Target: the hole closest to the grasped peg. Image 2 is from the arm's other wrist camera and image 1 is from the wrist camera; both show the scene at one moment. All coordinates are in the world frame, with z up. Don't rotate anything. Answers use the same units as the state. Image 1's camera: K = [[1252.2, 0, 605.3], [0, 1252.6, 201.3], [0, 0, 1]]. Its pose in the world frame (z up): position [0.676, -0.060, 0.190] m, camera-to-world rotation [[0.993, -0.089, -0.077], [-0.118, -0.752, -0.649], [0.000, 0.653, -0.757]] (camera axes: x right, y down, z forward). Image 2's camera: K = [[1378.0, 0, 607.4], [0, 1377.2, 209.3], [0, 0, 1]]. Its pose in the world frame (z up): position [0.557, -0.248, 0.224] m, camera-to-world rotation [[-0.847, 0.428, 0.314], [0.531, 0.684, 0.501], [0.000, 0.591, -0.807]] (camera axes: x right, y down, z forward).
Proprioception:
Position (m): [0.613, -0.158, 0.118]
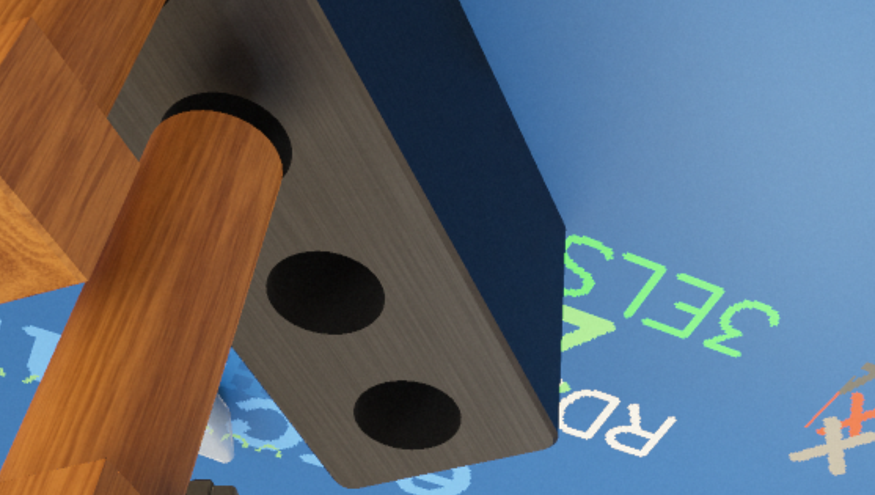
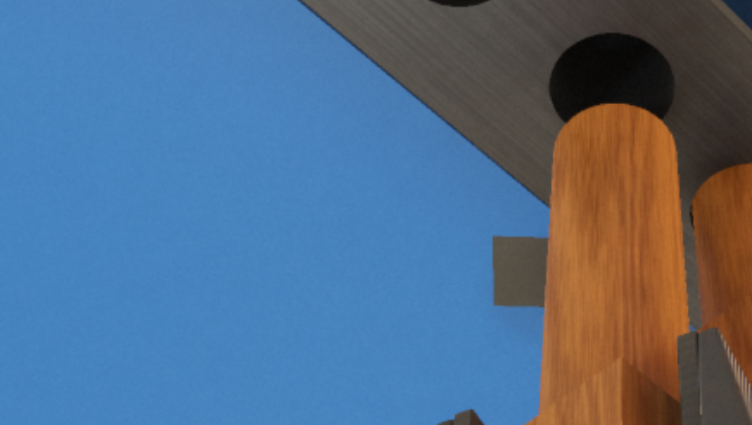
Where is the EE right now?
[0.613, -0.158, 0.118]
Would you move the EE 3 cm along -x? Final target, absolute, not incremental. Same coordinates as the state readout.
[0.583, -0.158, 0.118]
